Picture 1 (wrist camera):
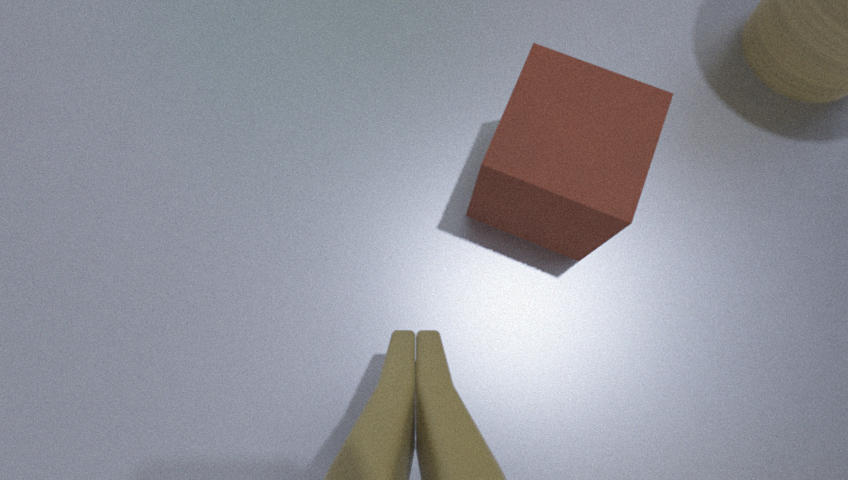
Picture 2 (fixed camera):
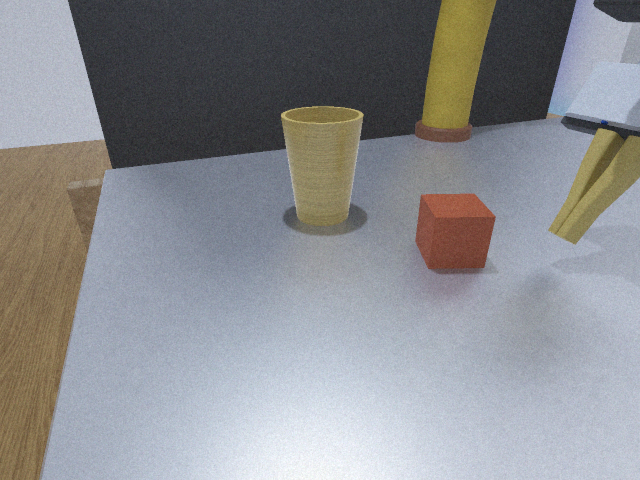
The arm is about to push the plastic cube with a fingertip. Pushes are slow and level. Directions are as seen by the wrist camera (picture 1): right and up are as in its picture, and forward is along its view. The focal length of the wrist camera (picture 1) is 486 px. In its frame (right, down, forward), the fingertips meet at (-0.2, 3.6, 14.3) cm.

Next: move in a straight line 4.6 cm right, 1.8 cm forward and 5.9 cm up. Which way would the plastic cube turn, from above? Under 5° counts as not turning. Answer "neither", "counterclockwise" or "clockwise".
neither

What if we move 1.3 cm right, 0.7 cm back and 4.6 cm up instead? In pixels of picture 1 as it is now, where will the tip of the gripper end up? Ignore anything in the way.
(460, 204)
